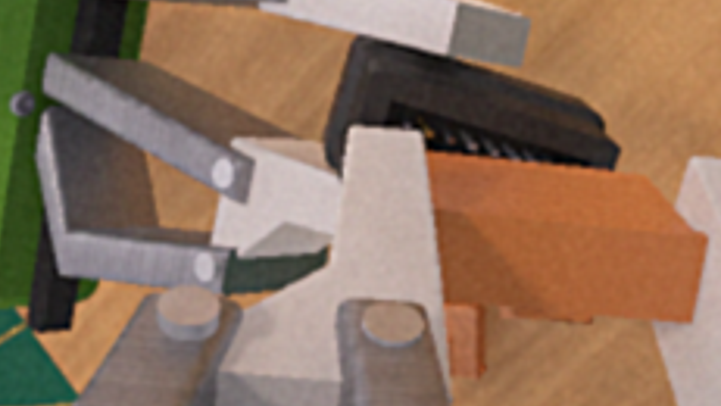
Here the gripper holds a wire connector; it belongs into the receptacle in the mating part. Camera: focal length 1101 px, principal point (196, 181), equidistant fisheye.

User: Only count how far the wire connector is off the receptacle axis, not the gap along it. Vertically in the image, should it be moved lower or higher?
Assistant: Higher
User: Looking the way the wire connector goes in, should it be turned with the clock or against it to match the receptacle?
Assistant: With it
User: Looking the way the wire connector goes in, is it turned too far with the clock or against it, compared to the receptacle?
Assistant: Against it
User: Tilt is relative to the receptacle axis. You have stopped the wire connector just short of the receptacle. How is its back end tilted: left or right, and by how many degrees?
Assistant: Left, 5°
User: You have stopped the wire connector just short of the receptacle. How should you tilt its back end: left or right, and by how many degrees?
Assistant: Right, 5°
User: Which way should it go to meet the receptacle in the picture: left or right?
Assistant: Left
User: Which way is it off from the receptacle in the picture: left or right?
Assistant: Right
